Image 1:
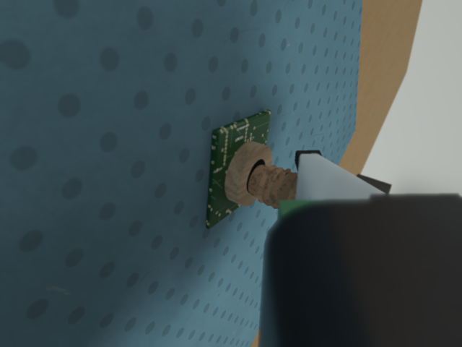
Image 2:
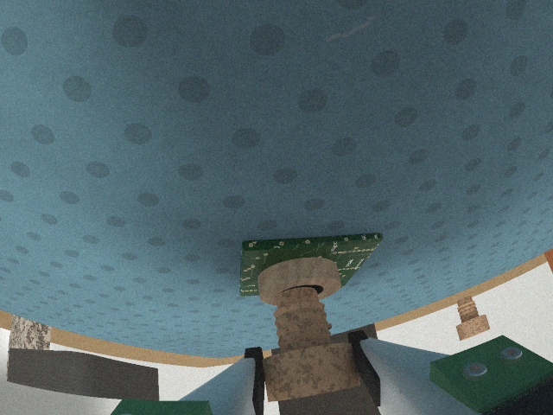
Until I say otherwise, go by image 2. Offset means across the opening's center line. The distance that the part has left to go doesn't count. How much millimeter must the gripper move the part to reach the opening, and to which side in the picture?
2 mm to the right
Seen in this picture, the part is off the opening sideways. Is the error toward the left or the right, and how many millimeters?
Toward the left, 2 mm
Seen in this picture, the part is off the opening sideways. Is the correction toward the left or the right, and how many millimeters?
Toward the right, 2 mm
